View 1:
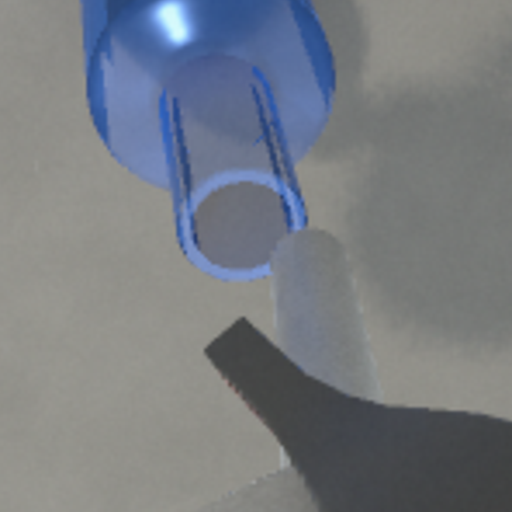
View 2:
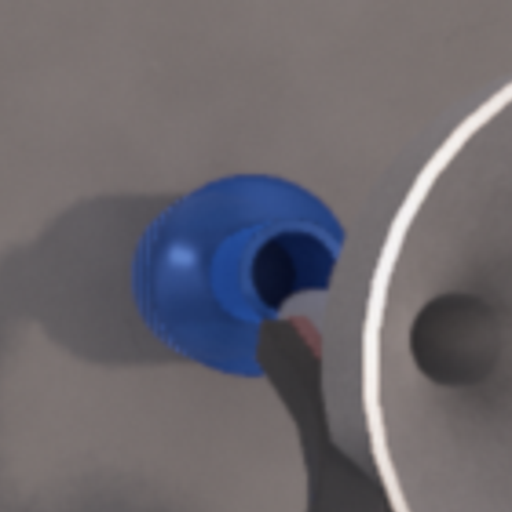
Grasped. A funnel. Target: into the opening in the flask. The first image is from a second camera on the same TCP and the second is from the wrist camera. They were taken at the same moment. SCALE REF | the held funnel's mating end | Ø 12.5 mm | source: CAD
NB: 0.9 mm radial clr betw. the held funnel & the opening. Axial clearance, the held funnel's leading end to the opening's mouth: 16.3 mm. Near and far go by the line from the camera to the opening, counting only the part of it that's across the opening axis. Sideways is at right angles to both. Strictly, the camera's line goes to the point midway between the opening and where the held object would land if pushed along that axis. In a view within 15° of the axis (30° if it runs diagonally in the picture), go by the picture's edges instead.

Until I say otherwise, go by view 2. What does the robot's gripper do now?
Tilt the funnel's rear end 7° left, pivoting on its tip. Move the funnel 0.8 mm right and 8.0 mm up in the image. Then guide it straight in.
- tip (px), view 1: [309, 263]
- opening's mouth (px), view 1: [242, 226]
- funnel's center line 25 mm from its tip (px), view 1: [325, 366]
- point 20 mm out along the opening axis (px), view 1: [259, 310]
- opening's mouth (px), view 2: [294, 272]
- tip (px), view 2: [309, 323]
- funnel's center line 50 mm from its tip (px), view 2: [457, 340]
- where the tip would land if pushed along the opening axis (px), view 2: [289, 320]
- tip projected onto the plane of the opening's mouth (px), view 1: [291, 197]
